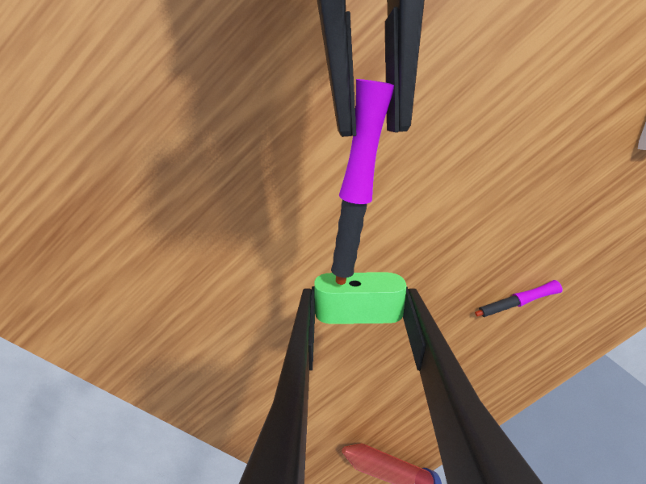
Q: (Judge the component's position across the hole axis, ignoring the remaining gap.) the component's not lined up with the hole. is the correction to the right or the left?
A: to the right
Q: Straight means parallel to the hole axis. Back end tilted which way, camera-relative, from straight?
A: Toward the camera.
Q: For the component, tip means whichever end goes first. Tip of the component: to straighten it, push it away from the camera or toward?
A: Toward
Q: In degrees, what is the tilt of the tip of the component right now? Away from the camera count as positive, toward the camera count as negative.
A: +5°
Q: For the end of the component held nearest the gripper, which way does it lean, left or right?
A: right
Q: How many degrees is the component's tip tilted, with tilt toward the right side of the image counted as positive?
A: -8°
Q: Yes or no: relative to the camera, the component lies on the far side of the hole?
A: No
